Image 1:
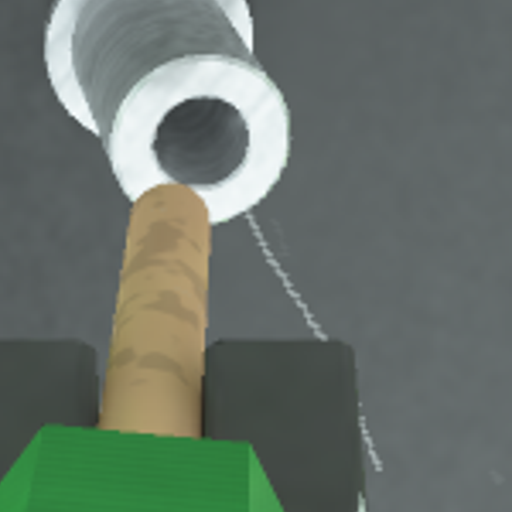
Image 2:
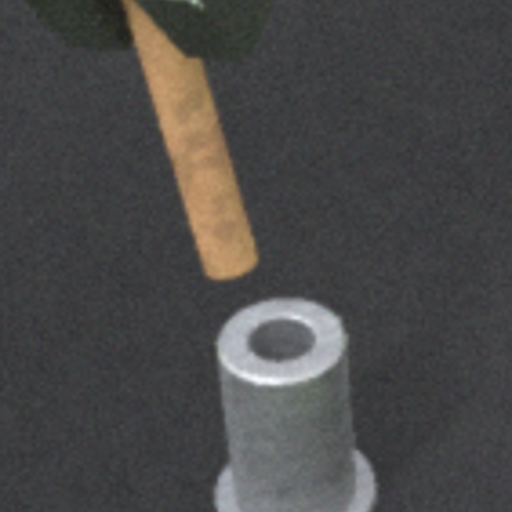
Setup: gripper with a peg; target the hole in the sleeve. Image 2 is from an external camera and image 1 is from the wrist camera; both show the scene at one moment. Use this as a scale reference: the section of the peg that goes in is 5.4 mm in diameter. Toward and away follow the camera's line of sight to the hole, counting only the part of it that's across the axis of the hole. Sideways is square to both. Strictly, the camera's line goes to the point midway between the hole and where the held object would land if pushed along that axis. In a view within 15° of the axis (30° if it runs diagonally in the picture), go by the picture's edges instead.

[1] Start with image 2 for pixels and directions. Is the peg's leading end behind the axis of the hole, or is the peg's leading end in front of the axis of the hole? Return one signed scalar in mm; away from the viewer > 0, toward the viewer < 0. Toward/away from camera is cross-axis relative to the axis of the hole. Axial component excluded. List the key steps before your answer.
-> Image 2: tip at [231, 264], hole at [281, 337]
Image 1: tip at [170, 220], hole at [202, 143]
Let g be the gap along the axis, d the offset away from image 2's camera, and s the offset to the right in image 2
s ≈ -4.2 mm
In image 2 it looks 7.8 mm out along the axis: 0.76 g + 0.65 d + 0.01 s = 7.8
In image 1 it looks 3.5 mm out along the axis: 0.42 g - 0.9 d - 0.11 s = 3.5
Solving: g = 9.4 mm, d = 1.0 mm
Answer: 1.0
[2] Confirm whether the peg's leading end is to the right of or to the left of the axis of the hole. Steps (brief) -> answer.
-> Tip at [231, 264], hole at [281, 337]
Gap along the axis ≈ 9.4 mm
Pushed straight in, it lands at [239, 335]
Its miss has a component of 41.7 px to the left
Scale that way ≈ 9.82 px/mm
Offset = 41.7 / 9.82 = 4.2 mm
Answer: Left
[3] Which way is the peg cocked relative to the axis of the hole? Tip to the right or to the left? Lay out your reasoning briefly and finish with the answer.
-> Tip at [231, 264]
20 mm back along its center line: [178, 86]
If it were straight, that would be at [213, 97]
The difference has a component of 33.5 px to the left
At about 10.66 px/mm, that's 33.5 / 10.66 = 3.1 mm
Its rear end leans asin(3.1 / 20) = 9° that way, so its tip points to the right
Answer: Right
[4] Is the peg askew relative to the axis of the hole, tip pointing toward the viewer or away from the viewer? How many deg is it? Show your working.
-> If it were straight, the peg would be seen about 52° from end-on
It's seen about 62° from end-on
Its rear end leans 62 - 52 = 10° away from the viewer, so its tip points toward the viewer
Answer: Toward, 10 degrees
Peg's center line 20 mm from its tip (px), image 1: [157, 349]
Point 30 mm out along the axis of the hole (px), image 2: [258, 94]
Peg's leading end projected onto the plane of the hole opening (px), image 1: [146, 166]
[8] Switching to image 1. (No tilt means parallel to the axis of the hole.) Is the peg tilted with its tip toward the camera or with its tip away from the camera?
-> It's tilted 8° with its tip away from the camera.
